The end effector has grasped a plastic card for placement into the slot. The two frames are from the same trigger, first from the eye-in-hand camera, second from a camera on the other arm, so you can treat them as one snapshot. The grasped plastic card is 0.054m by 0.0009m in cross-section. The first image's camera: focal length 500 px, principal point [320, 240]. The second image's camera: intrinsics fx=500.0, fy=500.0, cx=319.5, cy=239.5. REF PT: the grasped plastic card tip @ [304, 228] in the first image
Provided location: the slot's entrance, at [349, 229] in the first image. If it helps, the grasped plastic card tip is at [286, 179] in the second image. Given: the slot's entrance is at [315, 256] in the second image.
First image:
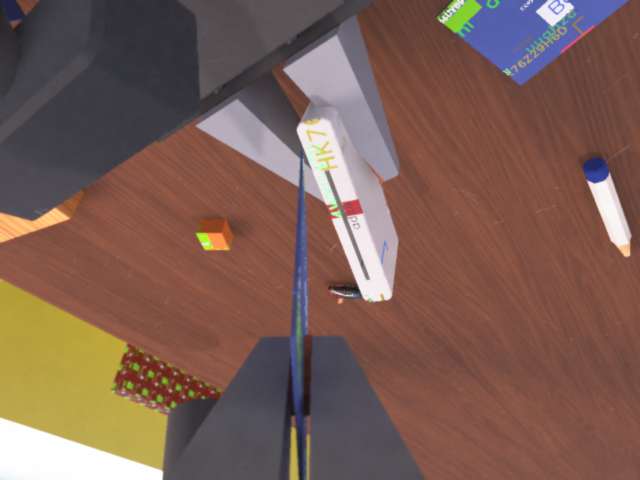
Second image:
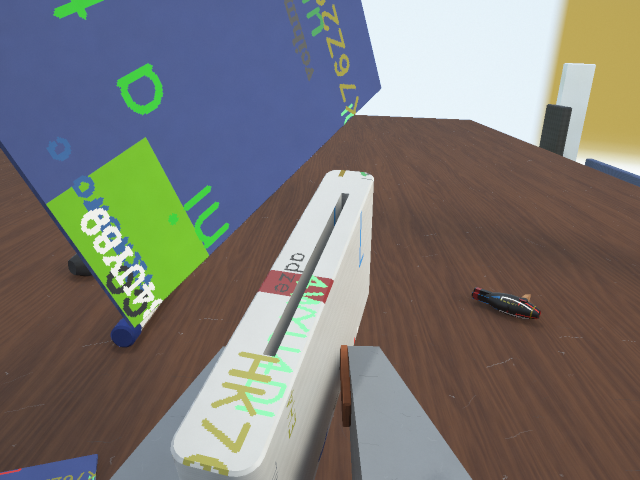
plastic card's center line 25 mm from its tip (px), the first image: [303, 270]
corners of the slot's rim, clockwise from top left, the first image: [324, 171], [329, 170], [370, 279], [365, 279]
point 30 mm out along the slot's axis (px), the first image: [336, 281]
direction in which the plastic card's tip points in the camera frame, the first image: [-0.02, -0.49, 0.87]
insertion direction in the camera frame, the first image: [0.19, -0.62, 0.76]
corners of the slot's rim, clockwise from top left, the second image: [341, 193], [349, 194], [275, 355], [263, 352]
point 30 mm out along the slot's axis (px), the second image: [311, 110]
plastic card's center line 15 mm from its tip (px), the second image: [243, 66]
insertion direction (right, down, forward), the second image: [0.02, 0.83, 0.55]
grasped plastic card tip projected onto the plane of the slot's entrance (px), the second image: [297, 340]
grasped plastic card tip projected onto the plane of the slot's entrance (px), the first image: [321, 181]
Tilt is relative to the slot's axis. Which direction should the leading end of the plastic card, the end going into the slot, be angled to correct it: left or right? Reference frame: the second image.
left
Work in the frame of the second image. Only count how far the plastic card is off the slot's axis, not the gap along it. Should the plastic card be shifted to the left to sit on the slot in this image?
No
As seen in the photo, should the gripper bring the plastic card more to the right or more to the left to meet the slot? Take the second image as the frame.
It should bring it more to the right.
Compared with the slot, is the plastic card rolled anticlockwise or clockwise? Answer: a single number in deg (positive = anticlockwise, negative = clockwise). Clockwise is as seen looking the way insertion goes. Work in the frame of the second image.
-18
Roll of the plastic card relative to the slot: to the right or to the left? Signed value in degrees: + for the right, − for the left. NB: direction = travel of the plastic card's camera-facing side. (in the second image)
-18
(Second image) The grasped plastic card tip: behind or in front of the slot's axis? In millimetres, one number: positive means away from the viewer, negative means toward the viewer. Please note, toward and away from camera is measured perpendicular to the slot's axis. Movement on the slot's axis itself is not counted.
-23
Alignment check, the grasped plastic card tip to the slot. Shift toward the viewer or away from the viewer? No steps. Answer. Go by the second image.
away
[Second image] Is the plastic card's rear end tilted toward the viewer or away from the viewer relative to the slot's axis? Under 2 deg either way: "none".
none
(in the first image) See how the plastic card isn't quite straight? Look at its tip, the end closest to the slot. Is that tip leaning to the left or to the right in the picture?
Left
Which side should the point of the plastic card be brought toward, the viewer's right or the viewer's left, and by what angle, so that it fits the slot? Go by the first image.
The viewer's right, 9°
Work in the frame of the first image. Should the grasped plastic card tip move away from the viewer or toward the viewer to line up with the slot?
away
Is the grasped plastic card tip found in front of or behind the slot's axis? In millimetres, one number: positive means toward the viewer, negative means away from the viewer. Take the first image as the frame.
18
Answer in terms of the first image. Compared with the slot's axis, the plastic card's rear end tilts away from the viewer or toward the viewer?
toward
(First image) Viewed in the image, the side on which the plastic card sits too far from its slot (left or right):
Left
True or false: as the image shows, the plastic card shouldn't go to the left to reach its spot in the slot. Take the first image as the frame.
True
